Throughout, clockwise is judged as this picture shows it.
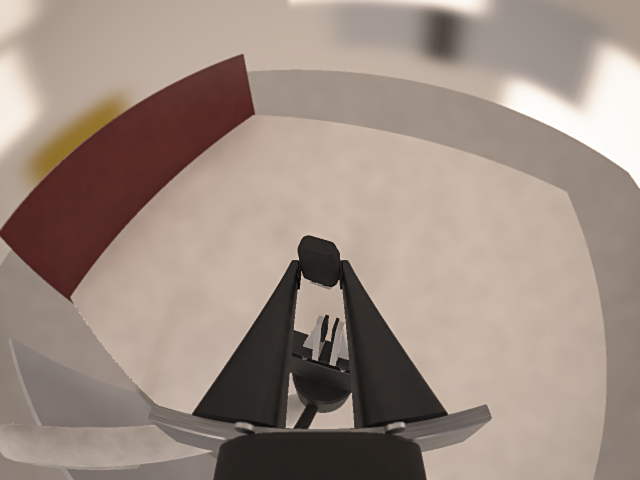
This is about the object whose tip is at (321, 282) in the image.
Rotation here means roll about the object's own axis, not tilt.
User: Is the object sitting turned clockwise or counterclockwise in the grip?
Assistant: clockwise
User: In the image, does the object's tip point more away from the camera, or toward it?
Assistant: away
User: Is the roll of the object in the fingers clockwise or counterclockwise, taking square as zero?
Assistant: clockwise
